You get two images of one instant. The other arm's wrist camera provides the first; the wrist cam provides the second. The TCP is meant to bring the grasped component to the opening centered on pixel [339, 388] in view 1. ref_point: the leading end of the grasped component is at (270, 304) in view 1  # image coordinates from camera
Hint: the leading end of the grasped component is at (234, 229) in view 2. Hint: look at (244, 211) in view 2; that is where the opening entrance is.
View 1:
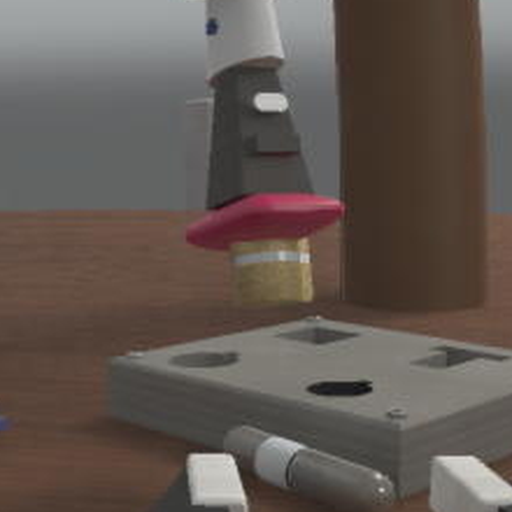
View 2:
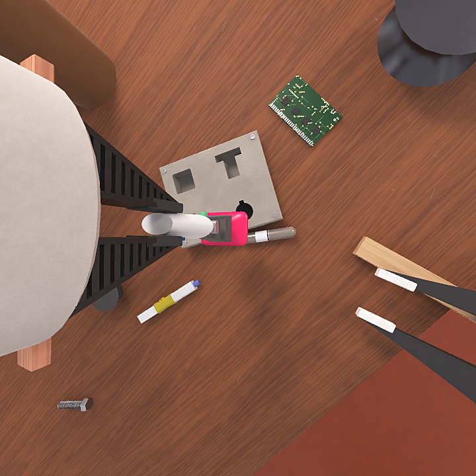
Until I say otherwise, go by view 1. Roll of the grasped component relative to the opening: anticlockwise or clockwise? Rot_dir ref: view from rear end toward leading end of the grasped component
Clockwise

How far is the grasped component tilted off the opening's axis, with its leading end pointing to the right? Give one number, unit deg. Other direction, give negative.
6

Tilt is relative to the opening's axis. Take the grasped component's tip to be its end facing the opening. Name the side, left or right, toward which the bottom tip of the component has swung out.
right

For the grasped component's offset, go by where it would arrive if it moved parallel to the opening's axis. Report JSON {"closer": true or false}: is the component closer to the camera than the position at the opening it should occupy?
{"closer": true}

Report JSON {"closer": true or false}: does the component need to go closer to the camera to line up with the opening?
{"closer": false}

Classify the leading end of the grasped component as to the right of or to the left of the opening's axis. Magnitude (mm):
Left, 17.1 mm

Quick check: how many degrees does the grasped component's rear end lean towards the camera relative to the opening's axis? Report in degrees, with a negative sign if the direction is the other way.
-14
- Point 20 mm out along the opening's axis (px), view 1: (339, 310)
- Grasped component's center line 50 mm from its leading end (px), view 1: (249, 105)
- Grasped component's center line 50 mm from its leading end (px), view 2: (201, 227)
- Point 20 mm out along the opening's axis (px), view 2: (240, 210)
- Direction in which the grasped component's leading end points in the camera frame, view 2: [0.44, 0.00, 0.90]
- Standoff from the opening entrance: 22.5 mm
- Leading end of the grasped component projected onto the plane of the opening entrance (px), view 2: (239, 229)
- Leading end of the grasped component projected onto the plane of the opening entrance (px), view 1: (270, 393)

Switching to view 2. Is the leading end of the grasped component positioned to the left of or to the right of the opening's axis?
Left

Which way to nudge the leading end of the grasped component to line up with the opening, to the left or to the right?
Right
